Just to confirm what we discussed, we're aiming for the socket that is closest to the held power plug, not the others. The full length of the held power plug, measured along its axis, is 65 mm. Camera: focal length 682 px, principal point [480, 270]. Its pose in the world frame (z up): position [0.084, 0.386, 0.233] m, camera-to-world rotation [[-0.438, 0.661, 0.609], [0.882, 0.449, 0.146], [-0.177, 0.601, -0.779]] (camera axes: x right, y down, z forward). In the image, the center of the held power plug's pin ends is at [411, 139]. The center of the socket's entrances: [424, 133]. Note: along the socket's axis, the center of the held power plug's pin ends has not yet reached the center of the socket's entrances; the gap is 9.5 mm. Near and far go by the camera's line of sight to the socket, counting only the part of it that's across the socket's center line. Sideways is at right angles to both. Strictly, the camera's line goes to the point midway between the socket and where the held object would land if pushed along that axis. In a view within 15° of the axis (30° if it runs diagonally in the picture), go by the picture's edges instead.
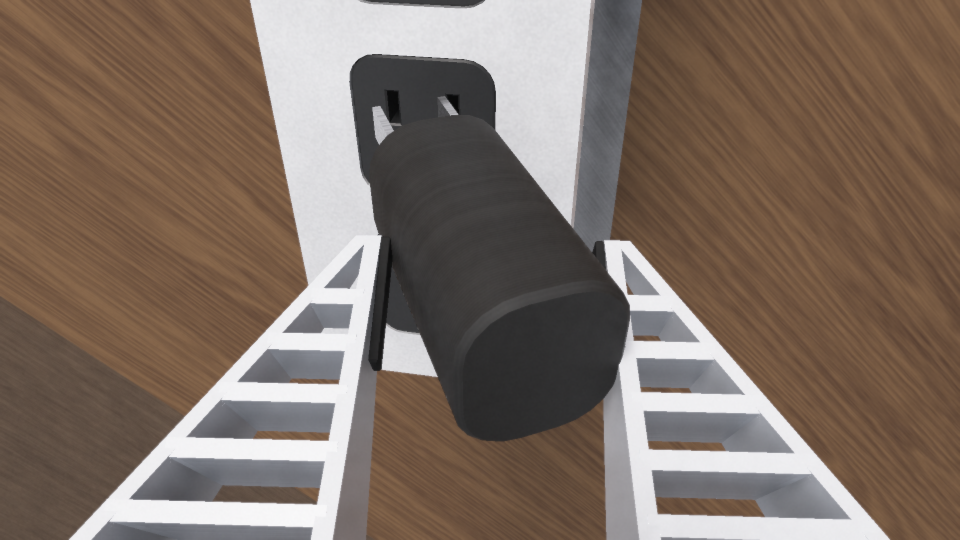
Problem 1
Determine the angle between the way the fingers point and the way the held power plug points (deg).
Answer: 31.2°
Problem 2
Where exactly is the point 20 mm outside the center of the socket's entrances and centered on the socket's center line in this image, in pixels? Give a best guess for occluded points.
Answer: [398, 180]
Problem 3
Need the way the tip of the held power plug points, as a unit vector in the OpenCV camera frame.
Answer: [-0.34, -0.60, 0.73]
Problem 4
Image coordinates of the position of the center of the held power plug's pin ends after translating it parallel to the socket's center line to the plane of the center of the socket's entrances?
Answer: [422, 119]
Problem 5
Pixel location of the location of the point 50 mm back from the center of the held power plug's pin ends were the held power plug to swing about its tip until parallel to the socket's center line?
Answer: [320, 300]
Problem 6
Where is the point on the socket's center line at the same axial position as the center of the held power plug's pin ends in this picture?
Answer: [412, 154]
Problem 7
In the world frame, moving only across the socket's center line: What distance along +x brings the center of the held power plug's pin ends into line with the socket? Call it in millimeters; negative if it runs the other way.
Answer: +2.8
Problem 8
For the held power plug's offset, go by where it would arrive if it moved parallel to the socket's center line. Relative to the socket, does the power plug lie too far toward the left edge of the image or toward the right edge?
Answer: It lies too far toward the left edge.
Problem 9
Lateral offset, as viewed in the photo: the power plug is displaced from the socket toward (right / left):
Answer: Left
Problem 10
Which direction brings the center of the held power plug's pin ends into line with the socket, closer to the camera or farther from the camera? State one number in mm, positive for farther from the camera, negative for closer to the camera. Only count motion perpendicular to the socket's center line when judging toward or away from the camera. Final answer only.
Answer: +2.7
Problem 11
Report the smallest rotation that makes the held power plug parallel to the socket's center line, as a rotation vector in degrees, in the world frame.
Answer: [28, 12, 0]
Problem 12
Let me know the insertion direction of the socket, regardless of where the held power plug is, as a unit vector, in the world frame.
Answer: [0.00, 0.00, -1.00]
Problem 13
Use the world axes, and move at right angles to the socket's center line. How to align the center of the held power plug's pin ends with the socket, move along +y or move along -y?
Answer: +y
